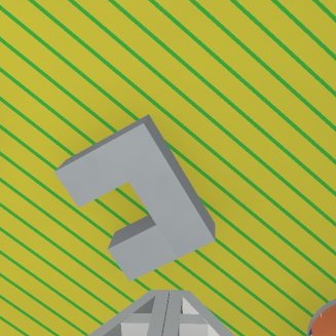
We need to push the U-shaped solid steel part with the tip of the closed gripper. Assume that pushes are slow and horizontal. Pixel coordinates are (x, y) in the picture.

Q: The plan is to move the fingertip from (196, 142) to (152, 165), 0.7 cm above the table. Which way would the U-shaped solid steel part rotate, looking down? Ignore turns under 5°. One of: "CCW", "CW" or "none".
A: CCW
